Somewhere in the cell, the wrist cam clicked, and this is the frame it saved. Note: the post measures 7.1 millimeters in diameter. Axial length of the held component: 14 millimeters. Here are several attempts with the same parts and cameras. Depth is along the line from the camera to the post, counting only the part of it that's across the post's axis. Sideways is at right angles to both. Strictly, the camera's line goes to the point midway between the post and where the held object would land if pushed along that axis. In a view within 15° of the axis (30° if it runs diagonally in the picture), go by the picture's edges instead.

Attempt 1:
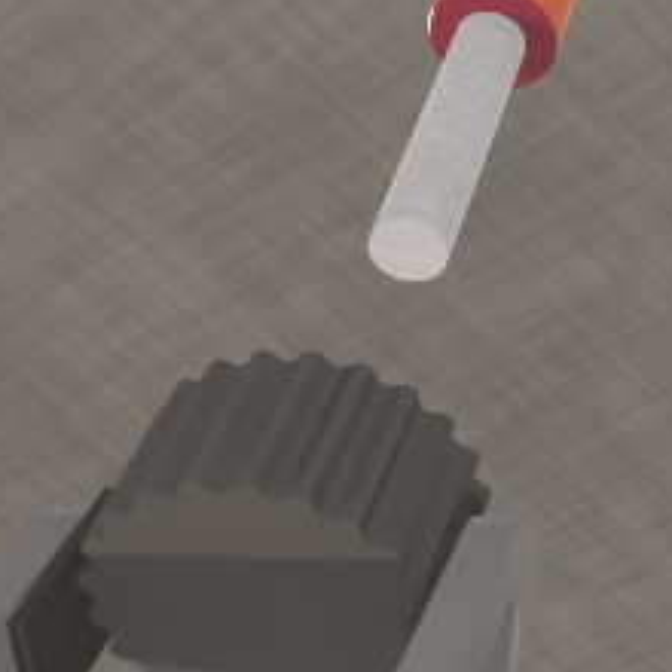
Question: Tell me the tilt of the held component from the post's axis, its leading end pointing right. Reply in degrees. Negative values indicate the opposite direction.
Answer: 3

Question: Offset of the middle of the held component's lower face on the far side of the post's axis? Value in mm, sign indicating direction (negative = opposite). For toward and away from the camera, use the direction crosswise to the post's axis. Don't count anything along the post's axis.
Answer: -1

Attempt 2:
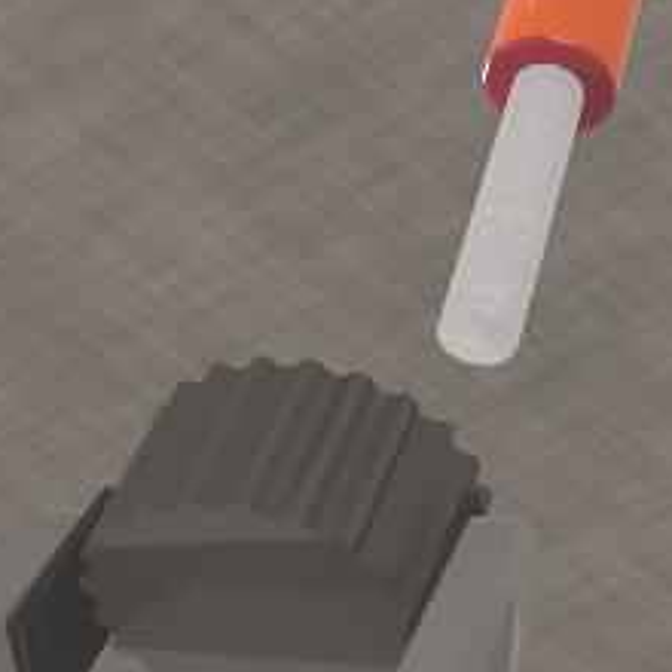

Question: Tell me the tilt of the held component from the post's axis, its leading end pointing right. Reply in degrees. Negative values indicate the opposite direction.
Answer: 5

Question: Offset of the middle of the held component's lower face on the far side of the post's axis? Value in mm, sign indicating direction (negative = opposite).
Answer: -6

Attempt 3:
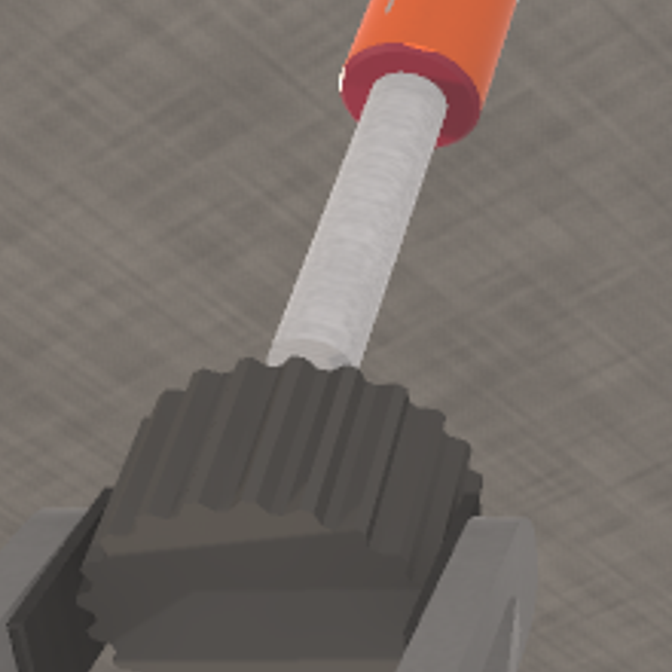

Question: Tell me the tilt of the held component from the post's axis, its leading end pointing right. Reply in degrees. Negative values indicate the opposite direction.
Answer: -1

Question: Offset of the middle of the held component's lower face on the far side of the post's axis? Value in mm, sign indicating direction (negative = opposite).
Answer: -2

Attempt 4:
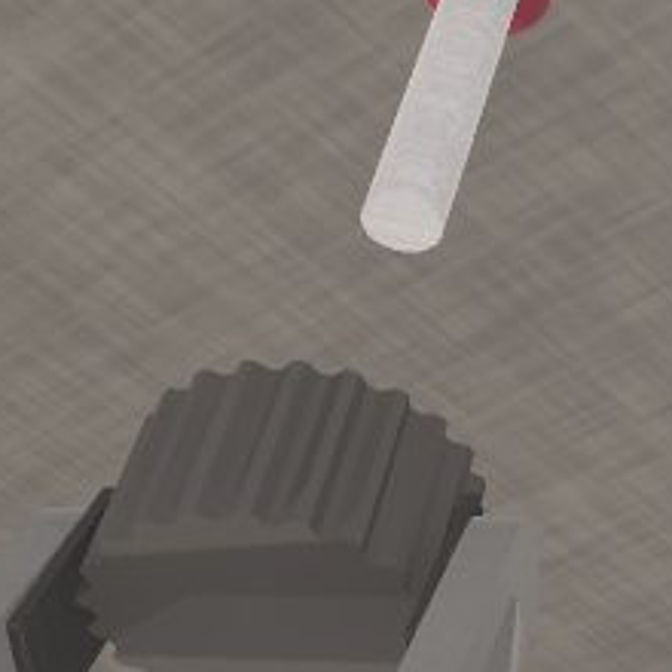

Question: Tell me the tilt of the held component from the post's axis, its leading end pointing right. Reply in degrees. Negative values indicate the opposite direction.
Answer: 0

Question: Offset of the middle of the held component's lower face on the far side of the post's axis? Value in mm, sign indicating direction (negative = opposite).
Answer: 0

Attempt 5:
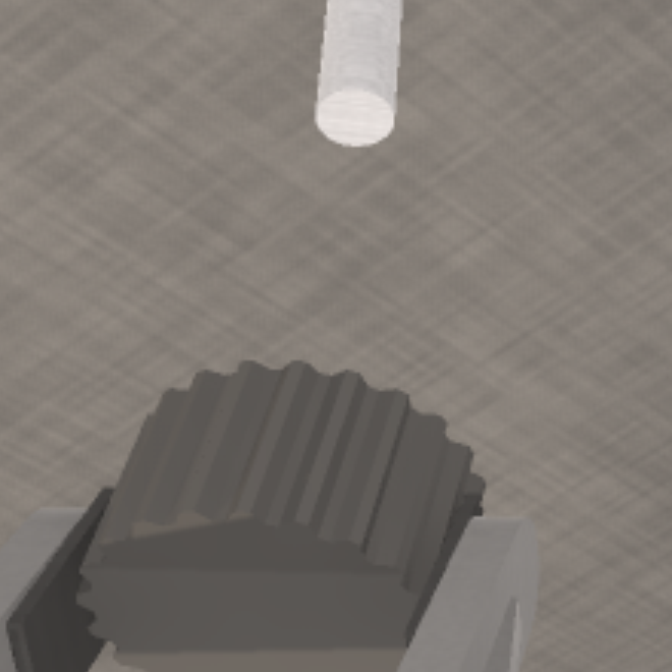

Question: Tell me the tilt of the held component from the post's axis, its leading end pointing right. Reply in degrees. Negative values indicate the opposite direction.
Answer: 11

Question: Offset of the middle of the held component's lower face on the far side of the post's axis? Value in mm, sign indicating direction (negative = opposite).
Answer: -3

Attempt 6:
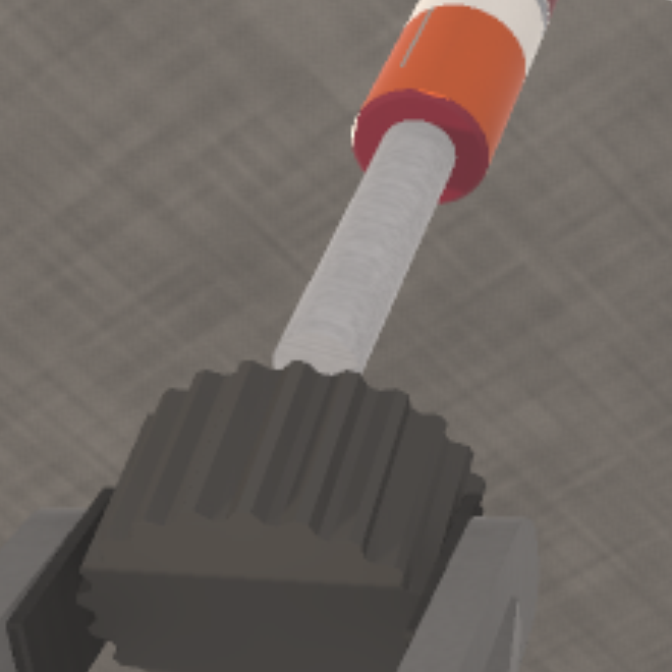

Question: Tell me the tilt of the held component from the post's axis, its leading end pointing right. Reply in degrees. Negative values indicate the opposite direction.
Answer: -4

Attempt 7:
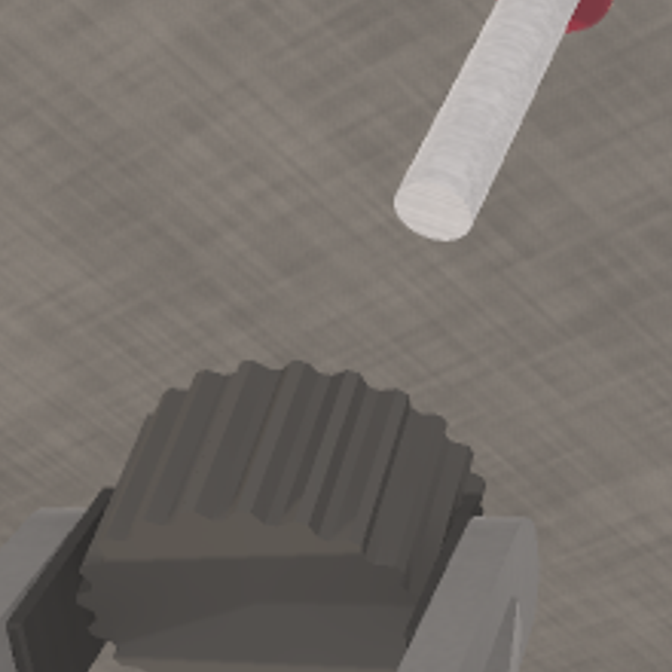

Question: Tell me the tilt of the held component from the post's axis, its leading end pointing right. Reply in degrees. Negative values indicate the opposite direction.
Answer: -6

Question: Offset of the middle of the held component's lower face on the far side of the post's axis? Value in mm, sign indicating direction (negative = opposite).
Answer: -1
